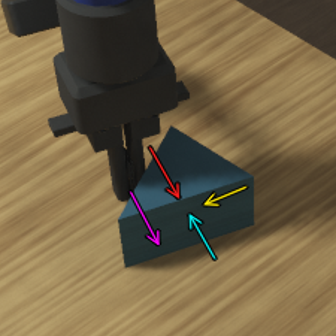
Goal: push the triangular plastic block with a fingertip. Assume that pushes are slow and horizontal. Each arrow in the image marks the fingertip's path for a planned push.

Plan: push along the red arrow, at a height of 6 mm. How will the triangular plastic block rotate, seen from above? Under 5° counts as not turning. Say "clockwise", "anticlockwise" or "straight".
clockwise
